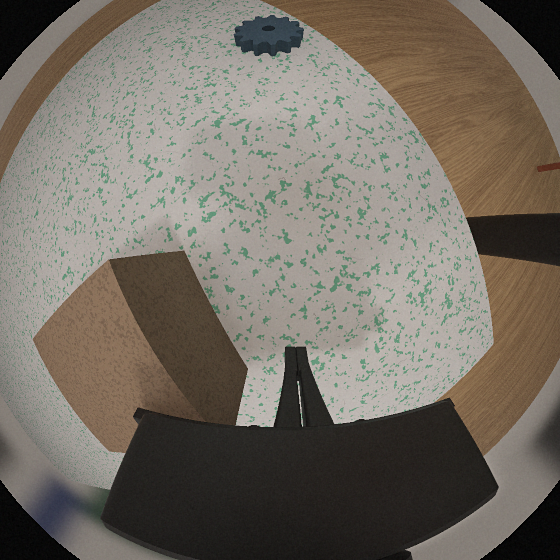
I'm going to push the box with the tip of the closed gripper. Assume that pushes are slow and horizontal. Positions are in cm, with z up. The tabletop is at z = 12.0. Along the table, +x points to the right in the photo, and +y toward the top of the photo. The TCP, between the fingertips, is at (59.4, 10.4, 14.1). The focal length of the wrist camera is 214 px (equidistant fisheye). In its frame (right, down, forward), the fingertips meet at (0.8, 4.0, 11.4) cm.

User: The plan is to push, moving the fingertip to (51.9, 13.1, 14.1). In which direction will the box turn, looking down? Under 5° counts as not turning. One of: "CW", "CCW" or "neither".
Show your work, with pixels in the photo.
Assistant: The push goes from (295, 352) to (163, 304).
In the photo, it goes mostly left.
The center of mass is at (133, 361). Projected to the push's height, it's at (143, 352).
The push's line passes above the center of mass.
Pushing left, above the center of mass, turns it counterclockwise.
Answer: CCW

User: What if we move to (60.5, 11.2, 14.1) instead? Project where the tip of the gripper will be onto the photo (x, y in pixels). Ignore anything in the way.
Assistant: (316, 339)

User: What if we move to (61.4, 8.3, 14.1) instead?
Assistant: (327, 380)
